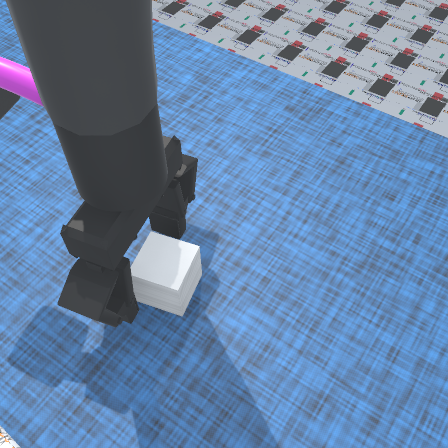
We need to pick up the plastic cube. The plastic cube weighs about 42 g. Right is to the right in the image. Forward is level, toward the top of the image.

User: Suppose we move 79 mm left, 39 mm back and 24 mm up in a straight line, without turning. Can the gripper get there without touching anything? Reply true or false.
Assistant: true
